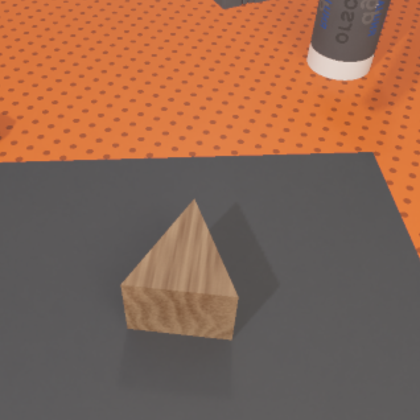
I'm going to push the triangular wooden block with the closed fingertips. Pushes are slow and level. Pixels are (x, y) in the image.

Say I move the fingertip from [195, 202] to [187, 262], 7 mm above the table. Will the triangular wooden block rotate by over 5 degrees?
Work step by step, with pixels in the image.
In the image, it goes mostly down.
The center of mass is at [184, 280]. Projected to the push's height, it's at [184, 293].
The push's line passes through the center of mass.
Pushing down, through the center of mass, slides it with almost no turn.
Answer: No
